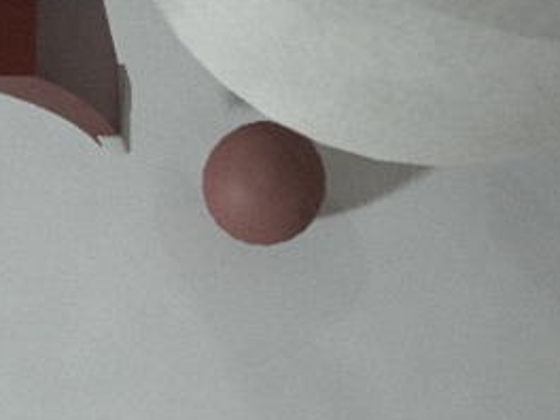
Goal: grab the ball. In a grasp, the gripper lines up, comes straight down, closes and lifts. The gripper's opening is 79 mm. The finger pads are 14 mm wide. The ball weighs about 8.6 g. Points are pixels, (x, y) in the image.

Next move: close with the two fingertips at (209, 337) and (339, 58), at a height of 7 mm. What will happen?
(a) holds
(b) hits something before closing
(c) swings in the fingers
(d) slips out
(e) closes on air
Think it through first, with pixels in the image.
Way in: clear.
The fingers overlap it by 23 mm from their tips.
Width at the pads: 29 mm
Once gripped, the pads press on it head-on.
Weight: about 8.6 g
Center of mass: (263, 184), 4 mm horizontally from the middle of where it's gripped
The pads can hold that.
Answer: a
